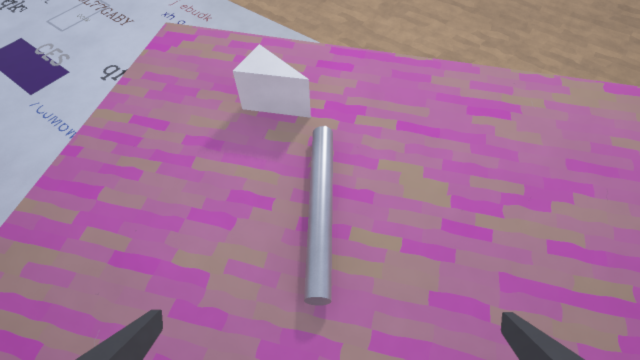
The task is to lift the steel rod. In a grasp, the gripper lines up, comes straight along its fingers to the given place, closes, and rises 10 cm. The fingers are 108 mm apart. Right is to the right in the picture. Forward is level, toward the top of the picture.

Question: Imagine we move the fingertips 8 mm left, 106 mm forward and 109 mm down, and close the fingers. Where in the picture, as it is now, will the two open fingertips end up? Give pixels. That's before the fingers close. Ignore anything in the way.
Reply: [240, 209] and [393, 209]

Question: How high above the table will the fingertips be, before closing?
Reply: 17 mm

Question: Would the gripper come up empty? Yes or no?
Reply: Yes
